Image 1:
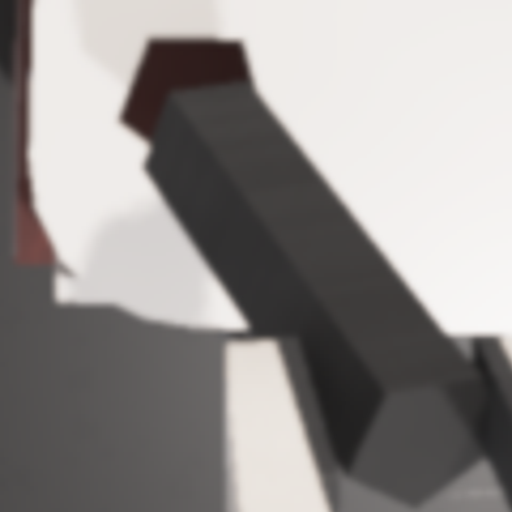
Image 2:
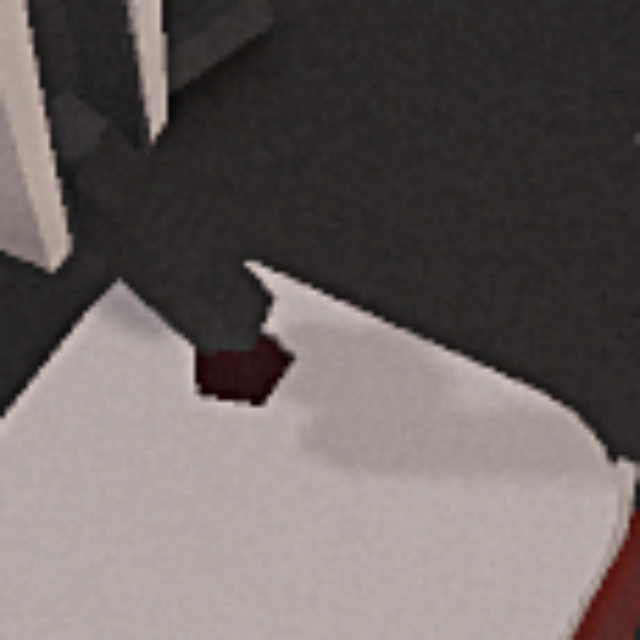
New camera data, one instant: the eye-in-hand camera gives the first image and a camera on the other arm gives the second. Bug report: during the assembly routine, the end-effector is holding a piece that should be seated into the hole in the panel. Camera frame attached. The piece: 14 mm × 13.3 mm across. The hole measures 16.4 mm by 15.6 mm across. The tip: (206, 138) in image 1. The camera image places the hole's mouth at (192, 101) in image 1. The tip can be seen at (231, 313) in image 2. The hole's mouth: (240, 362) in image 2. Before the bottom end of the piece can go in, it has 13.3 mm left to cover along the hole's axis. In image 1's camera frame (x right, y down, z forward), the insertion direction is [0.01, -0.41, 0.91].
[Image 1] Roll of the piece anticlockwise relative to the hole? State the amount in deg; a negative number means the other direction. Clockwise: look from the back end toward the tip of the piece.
3
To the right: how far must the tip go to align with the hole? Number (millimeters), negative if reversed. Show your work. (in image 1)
Tip at (206, 138), hole at (192, 101)
Gap along the axis ≈ 13.3 mm
Pushed straight in, it lands at (196, 102)
Its miss has a component of 4.0 px to the right
Scale that way ≈ 9.46 px/mm
Offset = 4.0 / 9.46 = 0.4 mm
Answer: -0.4
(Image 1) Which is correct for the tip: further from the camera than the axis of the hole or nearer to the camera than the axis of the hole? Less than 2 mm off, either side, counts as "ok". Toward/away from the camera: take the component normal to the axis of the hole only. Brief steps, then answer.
Image 1: tip at (206, 138), hole at (192, 101)
Image 2: tip at (231, 313), hole at (240, 362)
Let g be the gap along the axis, d the offset away from image 1's camera, and s the offset to the right in image 1
s ≈ 0.4 mm
In image 1 it looks 4.0 mm out along the axis: 0.29 g + 0.96 d = 4.0
In image 2 it looks 7.2 mm out along the axis: 0.56 g + 0.3 d - 0.77 s = 7.2
Solving: g = 13.3 mm, d = 0.1 mm
Answer: ok
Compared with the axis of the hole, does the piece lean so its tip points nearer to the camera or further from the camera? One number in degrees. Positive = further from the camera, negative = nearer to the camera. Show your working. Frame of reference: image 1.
If it were straight, the piece would be seen about 18° from end-on
It's seen about 37° from end-on
Its back end leans 37 - 18 = 19° further from the camera, so its tip points nearer to the camera
Answer: -19
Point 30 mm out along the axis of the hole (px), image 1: (215, 189)
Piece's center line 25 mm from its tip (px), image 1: (302, 271)
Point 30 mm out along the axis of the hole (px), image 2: (224, 242)
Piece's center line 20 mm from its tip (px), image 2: (170, 253)
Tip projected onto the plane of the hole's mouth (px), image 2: (238, 364)
